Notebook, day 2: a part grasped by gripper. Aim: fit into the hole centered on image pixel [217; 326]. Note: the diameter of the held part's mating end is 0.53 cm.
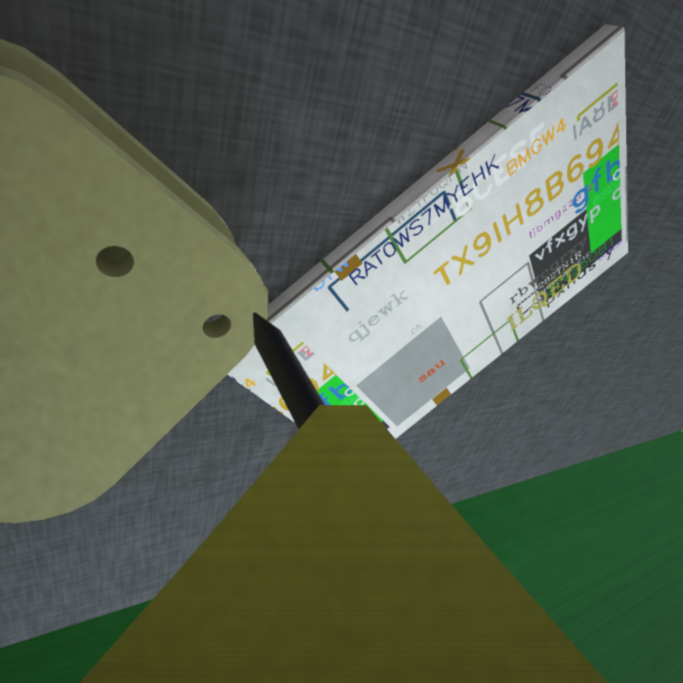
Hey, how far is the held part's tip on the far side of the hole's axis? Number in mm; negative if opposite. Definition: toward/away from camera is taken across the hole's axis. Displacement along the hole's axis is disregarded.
-6.8
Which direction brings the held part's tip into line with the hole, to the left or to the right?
left
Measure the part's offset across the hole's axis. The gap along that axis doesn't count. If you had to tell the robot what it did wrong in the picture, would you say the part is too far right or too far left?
I'd say it's too far right.
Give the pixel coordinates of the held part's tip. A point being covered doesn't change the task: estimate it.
[254, 313]
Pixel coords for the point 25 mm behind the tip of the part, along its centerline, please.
[305, 405]
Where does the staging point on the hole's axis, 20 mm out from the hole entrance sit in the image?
[245, 387]
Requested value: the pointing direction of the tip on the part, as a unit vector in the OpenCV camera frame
[-0.44, -0.60, 0.67]
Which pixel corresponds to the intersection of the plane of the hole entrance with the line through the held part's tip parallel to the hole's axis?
[238, 286]
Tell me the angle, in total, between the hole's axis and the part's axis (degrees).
1 degree
